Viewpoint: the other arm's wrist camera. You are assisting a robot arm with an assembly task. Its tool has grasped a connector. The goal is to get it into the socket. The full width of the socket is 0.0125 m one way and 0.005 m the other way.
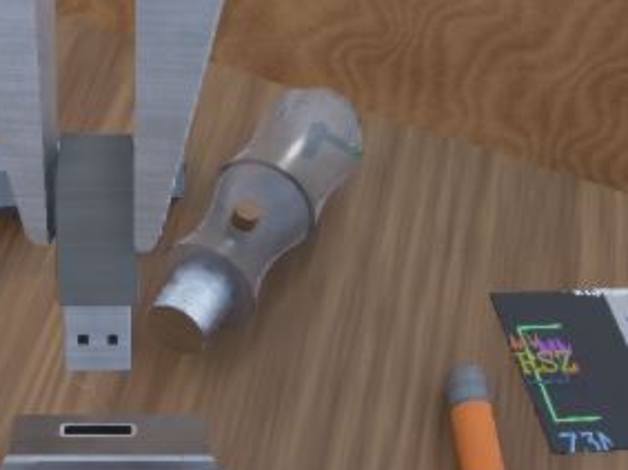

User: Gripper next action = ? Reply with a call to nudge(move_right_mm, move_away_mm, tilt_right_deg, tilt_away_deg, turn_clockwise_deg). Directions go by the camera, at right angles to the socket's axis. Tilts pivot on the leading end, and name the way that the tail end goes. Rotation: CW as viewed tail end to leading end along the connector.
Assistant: nudge(-0.1, -0.1, 0, 0, 0)
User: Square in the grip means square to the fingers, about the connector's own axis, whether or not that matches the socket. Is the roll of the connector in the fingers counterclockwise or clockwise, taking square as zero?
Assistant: counterclockwise
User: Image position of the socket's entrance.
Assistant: [98, 429]
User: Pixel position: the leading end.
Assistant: [98, 366]
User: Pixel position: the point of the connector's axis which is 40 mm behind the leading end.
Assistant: [96, 135]
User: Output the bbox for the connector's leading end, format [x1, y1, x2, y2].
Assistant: [64, 362, 131, 370]
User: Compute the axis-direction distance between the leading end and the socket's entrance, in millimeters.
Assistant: 12 mm
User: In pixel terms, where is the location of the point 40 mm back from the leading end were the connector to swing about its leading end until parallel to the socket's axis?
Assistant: [95, 135]
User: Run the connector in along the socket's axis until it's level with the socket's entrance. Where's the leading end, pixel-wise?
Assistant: [98, 429]
